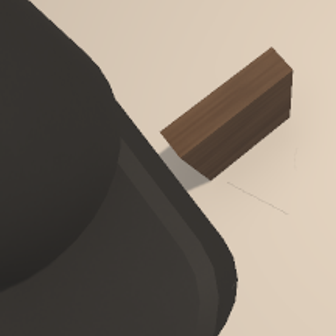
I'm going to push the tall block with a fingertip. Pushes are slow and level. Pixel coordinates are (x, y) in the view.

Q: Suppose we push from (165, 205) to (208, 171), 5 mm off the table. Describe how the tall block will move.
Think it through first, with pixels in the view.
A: In the view, it goes mostly right.
The center of mass is at (237, 123). Projected to the push's height, it's at (243, 137).
The push's line passes through the center of mass.
Pushing right, through the center of mass, slides it with almost no turn.
Answer: It slides along with almost no turn.
